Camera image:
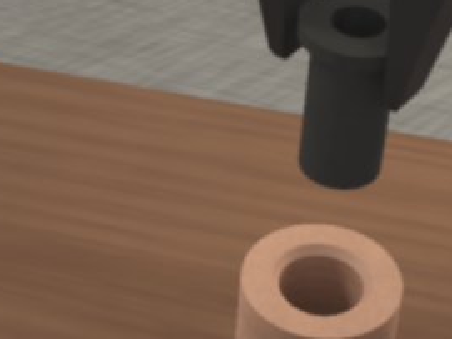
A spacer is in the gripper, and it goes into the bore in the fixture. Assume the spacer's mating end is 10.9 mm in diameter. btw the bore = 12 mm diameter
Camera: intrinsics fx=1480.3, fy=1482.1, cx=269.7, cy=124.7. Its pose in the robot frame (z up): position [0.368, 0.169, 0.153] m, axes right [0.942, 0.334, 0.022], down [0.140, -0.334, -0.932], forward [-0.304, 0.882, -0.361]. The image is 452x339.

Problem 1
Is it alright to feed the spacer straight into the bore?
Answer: Yes. It's lined up and straight, so slide it straight in.
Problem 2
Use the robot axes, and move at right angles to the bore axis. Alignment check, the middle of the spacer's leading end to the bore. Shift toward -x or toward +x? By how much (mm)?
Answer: -x, 0.4 mm
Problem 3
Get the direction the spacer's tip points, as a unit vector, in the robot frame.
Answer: [-0.15, 0.26, -0.95]
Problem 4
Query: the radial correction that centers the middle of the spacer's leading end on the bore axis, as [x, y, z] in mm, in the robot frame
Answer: [-0.4, 0.1, 0.1]
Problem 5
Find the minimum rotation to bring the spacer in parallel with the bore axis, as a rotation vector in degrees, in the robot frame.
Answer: [0, 0, 0]
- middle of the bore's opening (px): (321, 279)
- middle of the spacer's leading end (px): (339, 162)
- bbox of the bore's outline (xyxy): [278, 249, 364, 310]
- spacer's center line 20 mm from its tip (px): (356, 36)
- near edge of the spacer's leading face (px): (336, 189)
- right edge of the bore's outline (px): (364, 284)
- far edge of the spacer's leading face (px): (342, 136)
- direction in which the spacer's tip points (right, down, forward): [-0.07, 0.78, 0.62]
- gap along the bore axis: 21.4 mm
